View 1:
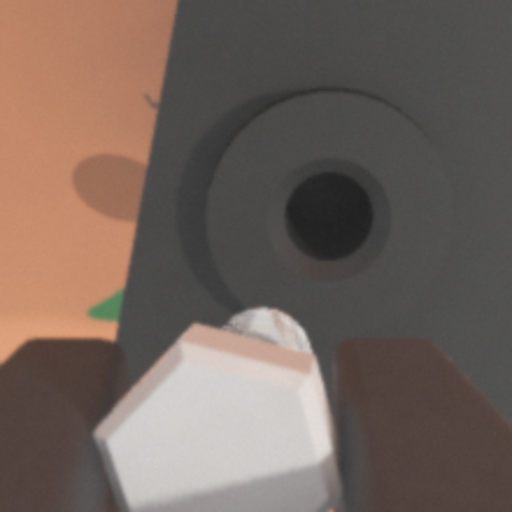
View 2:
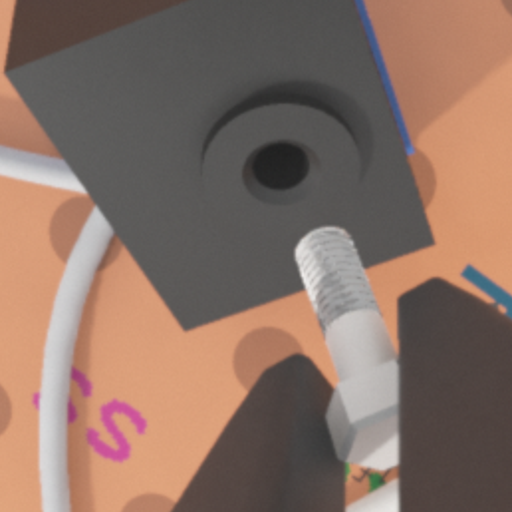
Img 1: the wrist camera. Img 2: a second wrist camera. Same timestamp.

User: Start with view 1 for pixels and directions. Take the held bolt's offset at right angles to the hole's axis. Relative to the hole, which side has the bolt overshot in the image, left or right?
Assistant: Left
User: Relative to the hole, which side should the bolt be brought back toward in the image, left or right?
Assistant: Right
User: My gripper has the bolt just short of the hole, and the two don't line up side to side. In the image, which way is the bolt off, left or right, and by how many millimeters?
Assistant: Left, 6.4 mm
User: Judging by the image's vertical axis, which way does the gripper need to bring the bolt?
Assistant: Up
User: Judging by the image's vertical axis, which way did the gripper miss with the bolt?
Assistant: Down
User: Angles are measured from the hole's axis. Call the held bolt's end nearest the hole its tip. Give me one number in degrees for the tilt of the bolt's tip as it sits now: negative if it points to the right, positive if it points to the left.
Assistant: -4°
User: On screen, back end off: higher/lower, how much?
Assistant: Higher, 9°
